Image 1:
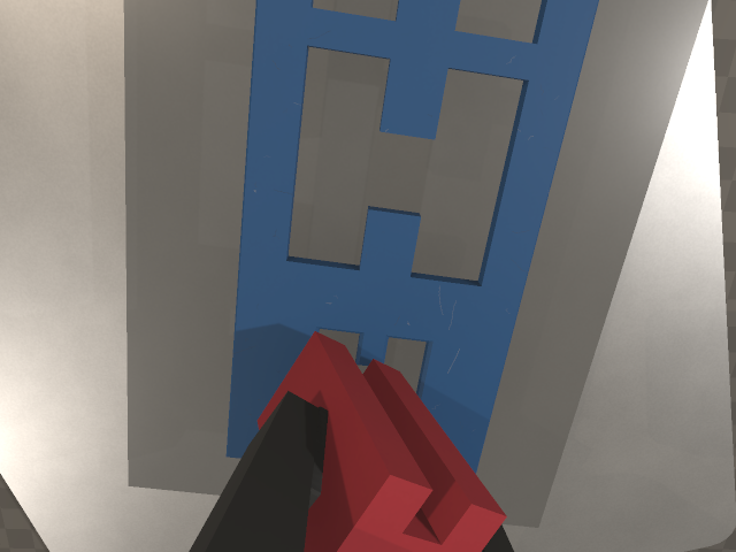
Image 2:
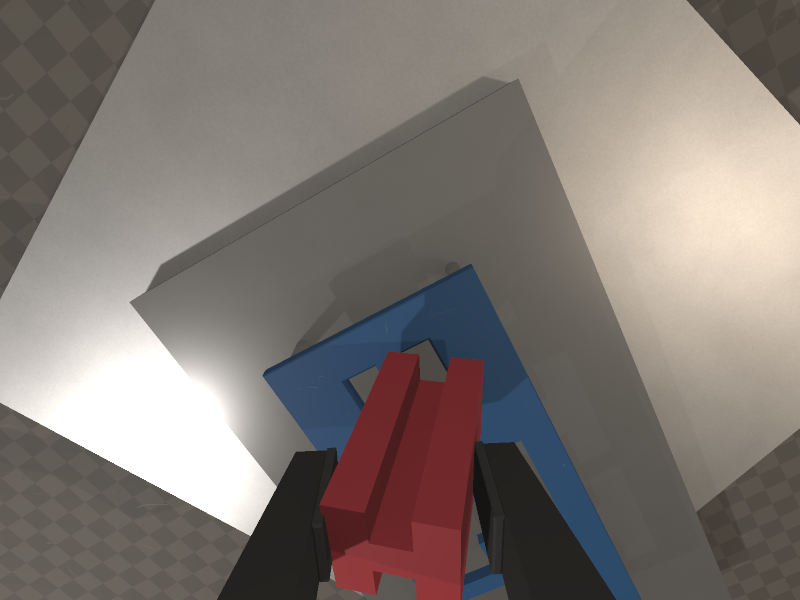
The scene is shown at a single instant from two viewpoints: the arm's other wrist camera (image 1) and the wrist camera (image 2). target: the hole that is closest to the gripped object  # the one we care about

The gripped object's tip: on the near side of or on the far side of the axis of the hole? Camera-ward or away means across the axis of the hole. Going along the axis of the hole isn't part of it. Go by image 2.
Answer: near side

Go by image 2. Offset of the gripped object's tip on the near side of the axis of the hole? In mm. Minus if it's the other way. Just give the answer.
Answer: 4.0

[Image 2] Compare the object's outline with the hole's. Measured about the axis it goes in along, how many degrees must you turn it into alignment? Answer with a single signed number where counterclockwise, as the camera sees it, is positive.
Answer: +26 degrees

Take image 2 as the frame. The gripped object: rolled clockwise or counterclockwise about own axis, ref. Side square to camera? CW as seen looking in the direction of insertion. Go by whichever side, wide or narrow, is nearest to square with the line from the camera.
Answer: counterclockwise

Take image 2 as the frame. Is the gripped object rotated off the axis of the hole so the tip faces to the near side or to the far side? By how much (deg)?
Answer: near side, 8°

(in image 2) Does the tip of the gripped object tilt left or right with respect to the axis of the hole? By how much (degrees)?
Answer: right, 16°

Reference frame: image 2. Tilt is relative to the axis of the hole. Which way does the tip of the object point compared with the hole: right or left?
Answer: Right
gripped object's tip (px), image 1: (330, 395)
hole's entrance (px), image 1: (366, 385)
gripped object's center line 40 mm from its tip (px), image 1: (386, 514)
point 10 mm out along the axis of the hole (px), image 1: (367, 407)
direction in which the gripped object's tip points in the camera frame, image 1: [-0.31, -0.34, 0.89]
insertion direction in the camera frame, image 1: [-0.02, -0.33, 0.94]
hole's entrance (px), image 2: (408, 398)
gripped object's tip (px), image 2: (435, 393)
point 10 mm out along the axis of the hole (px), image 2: (409, 417)
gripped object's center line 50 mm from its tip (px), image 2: (392, 561)
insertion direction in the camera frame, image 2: [-0.02, -0.33, 0.94]
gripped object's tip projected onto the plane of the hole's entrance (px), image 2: (434, 383)
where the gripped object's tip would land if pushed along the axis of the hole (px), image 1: (331, 383)
